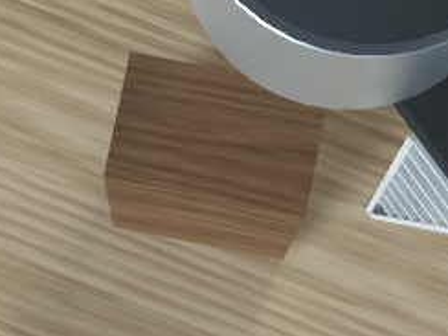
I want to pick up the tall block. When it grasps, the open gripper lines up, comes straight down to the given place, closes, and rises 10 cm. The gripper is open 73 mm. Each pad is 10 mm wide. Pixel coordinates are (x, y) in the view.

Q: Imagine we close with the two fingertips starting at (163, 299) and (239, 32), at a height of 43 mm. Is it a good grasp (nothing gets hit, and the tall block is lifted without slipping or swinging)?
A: Yes
